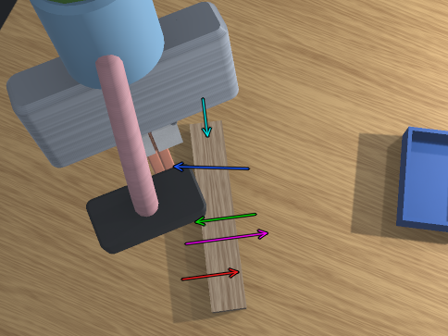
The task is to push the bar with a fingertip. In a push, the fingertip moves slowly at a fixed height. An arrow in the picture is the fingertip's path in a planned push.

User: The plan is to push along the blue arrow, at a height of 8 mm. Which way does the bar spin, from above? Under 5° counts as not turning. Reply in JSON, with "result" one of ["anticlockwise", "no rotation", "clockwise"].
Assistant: {"result": "anticlockwise"}
